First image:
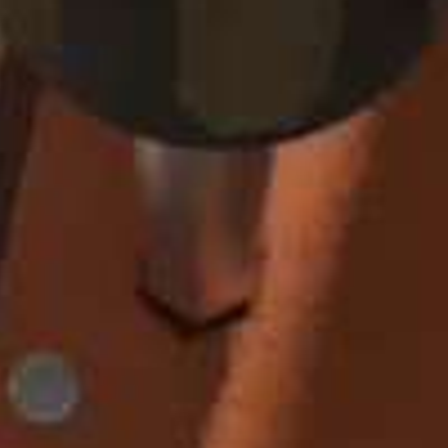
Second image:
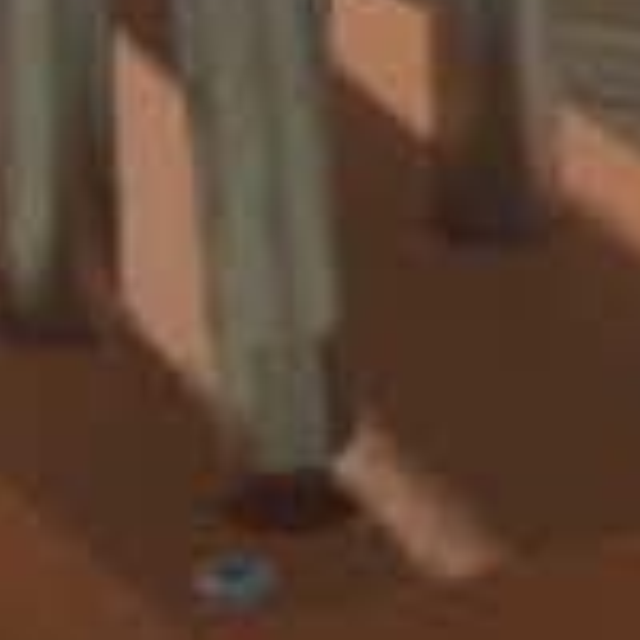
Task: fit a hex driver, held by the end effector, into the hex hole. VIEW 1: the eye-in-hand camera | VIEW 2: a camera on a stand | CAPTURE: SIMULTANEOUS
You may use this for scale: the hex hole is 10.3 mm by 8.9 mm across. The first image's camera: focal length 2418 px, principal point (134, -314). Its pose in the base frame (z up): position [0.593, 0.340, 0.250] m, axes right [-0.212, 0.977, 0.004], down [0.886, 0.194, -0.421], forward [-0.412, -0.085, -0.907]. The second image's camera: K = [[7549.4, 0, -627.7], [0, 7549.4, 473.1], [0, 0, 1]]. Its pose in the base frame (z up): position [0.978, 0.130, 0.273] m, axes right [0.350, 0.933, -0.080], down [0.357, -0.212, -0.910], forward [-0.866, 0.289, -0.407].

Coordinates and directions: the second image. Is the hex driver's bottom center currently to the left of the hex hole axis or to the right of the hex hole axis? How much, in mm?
0.0 mm
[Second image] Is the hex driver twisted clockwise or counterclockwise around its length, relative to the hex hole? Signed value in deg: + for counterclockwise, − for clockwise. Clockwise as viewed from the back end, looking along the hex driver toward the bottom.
10.5
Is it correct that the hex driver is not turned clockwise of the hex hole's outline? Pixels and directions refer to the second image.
Yes
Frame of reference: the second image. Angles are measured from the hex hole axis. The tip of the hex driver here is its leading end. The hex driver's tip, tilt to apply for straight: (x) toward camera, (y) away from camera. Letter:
y
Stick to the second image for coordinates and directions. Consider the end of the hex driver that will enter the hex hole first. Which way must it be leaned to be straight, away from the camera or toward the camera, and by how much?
Away from the camera, 3.0°
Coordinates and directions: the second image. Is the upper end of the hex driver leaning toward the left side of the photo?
Yes
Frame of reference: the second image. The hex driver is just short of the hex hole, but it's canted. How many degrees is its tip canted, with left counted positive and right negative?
-3.3°
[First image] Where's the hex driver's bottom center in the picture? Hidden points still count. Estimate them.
(199, 264)
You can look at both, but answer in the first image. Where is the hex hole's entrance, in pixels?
(198, 273)
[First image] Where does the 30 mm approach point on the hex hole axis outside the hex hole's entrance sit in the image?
(210, 185)
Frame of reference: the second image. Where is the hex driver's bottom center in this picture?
(288, 455)
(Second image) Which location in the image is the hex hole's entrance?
(290, 500)
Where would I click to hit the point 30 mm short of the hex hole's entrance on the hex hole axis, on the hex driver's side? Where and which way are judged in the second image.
(276, 92)
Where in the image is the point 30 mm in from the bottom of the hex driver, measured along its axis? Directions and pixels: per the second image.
(248, 37)
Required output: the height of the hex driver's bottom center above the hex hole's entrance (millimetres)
3.4 mm
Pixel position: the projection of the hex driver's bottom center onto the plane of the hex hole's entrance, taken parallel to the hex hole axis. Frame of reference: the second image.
(290, 500)
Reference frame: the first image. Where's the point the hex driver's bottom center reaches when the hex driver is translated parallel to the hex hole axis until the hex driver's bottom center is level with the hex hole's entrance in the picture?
(198, 273)
